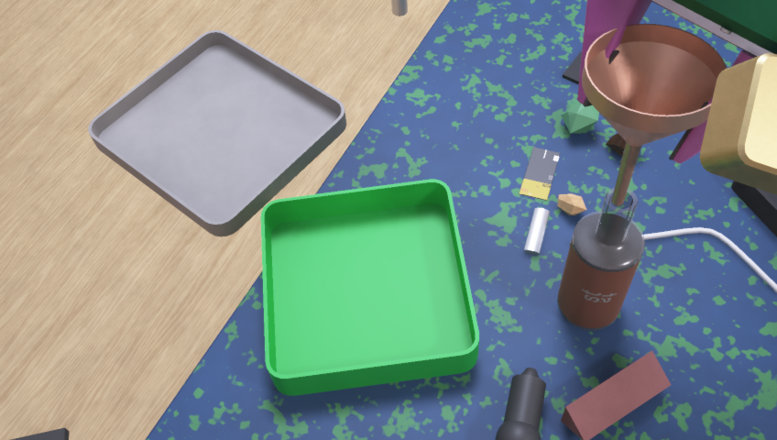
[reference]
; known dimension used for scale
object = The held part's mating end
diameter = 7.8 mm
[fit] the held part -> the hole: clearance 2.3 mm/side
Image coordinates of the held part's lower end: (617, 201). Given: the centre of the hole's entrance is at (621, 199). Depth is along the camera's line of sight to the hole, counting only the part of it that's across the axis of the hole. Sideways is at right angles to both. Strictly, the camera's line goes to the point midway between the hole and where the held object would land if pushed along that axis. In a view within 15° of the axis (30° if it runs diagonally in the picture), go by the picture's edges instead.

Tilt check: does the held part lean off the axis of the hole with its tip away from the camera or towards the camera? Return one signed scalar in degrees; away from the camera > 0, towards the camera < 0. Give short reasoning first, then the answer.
If it were straight, the held part would be seen about 37° from end-on
It's seen about 41° from end-on
Its upper end leans 41 - 37 = 4° away from the camera, so its tip points towards the camera
Answer: -4

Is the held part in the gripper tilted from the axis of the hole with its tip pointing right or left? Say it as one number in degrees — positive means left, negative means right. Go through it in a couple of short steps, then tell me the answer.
Tip at (617, 201)
50 mm back along its center line: (635, 137)
If it were straight, that would be at (635, 142)
The difference has a component of 1.9 px left
At about 2.1 px/mm, that's 1.9 / 2.1 = 0.9 mm
Its upper end leans asin(0.9 / 50) = 1° that way, so its tip points right
Answer: -1

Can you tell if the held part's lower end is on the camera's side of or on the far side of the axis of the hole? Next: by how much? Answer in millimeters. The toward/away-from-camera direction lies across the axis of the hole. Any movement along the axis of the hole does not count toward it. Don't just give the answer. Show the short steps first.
Tip at (617, 201), hole at (621, 199)
Gap along the axis ≈ 2.5 mm
Pushed straight in, it lands at (616, 204)
Its miss has a component of 5.6 px towards the camera
Scale that way ≈ 1.47 px/mm
Offset = 5.6 / 1.47 = 3.8 mm
Answer: Camera's side, 3.8 mm

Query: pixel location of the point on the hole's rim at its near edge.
(618, 208)

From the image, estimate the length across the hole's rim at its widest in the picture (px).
23 px

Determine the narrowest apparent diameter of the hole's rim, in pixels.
18 px

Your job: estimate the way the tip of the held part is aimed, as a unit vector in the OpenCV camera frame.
[0.05, 0.62, 0.79]

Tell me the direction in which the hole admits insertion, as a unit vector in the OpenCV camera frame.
[0.06, 0.56, 0.83]

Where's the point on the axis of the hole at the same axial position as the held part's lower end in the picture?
(622, 196)

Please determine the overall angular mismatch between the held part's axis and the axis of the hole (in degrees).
4°
